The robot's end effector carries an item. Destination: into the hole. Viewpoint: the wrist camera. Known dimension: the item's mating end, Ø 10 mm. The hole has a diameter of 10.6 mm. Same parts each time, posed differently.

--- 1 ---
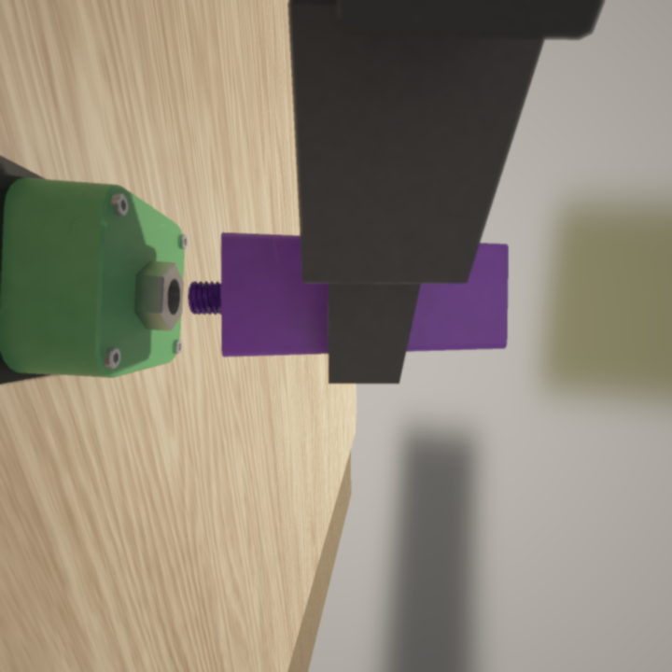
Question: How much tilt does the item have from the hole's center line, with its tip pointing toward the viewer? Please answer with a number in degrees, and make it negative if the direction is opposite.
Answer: -1
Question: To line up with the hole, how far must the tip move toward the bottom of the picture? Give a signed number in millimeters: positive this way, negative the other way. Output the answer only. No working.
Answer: 0
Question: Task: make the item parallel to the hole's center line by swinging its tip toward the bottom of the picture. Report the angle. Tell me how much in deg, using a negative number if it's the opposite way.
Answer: -4
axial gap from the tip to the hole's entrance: 5 mm

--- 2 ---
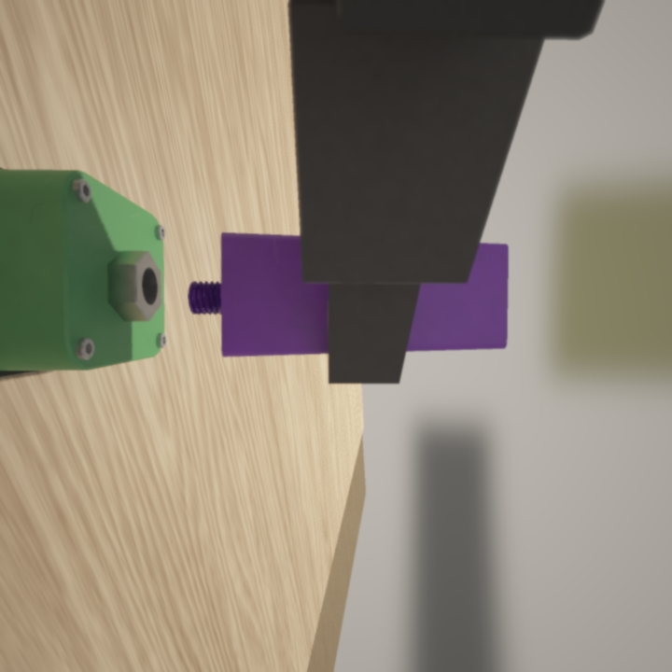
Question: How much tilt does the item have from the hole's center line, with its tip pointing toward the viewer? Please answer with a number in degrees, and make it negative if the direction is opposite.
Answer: 0
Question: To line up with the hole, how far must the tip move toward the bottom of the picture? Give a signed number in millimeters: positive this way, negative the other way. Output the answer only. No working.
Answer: -3
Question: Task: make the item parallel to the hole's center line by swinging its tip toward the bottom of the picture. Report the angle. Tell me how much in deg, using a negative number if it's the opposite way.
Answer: 0
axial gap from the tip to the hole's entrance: 11 mm

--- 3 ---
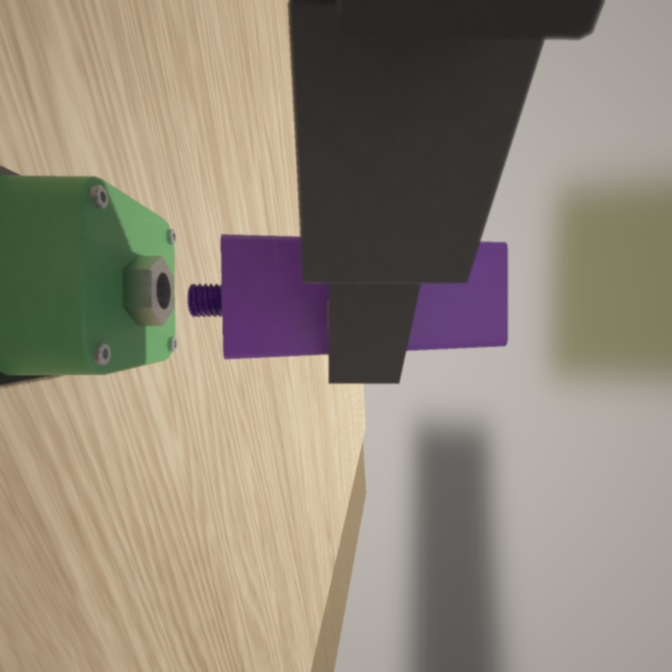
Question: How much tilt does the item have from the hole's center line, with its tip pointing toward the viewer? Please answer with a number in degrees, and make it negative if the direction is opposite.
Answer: 1
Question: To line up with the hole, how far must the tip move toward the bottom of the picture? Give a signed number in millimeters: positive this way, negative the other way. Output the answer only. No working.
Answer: -3
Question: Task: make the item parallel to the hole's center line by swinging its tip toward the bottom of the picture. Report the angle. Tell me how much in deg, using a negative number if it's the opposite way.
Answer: -1
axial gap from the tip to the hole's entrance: 7 mm

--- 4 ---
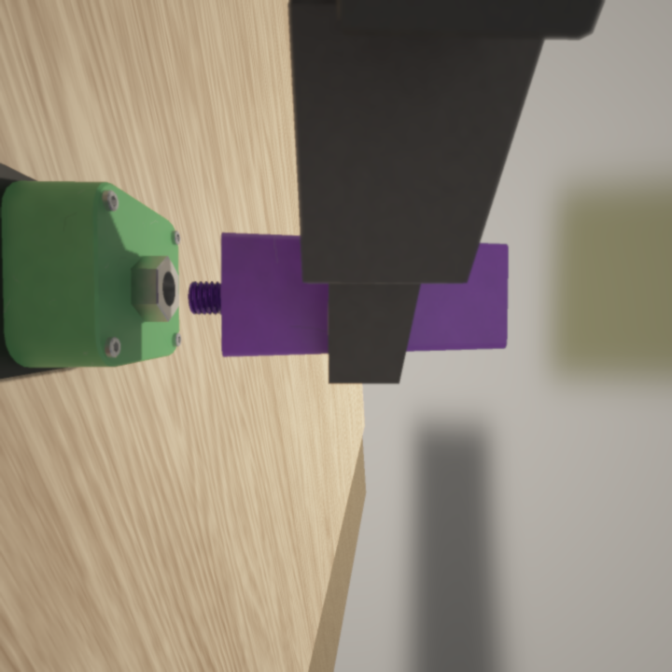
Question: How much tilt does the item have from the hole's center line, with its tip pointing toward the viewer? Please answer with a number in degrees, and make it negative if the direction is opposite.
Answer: 0
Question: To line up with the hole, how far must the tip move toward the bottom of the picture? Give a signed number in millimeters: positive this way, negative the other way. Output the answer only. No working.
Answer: -3
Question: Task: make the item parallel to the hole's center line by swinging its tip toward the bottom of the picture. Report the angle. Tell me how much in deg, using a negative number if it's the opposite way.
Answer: 0
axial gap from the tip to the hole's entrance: 9 mm

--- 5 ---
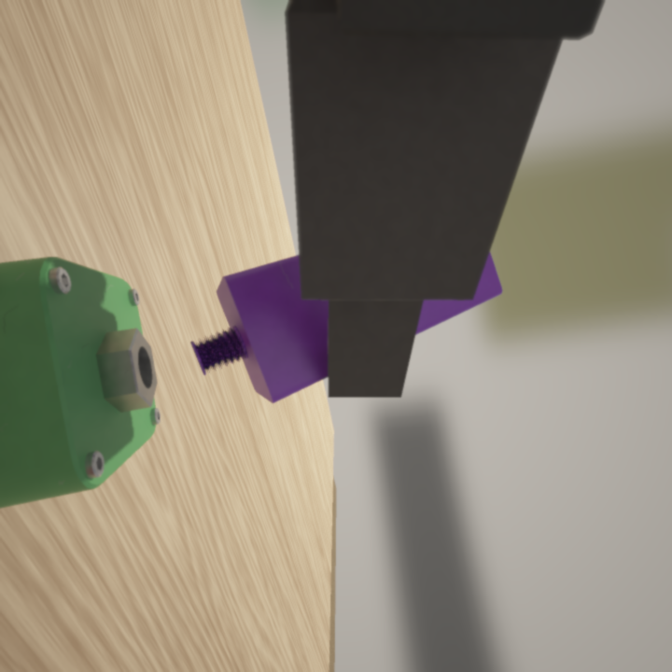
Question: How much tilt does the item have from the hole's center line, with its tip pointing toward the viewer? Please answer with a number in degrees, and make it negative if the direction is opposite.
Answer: 10
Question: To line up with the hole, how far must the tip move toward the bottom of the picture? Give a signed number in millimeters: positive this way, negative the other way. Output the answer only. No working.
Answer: 0
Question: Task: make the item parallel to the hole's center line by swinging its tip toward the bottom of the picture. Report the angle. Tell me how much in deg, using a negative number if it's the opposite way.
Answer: -12
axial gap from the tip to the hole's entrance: 12 mm

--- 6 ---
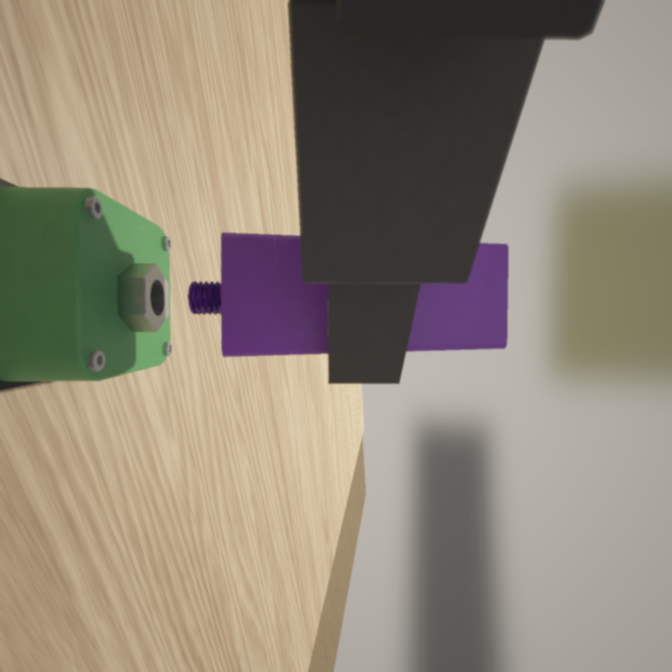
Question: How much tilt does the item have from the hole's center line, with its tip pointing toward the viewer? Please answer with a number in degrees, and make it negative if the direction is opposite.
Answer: 0
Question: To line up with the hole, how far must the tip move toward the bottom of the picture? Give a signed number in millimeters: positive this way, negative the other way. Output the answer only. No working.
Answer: 0
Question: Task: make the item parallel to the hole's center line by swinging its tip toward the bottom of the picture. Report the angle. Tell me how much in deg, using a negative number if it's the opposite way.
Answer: 0
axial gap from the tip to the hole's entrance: 10 mm
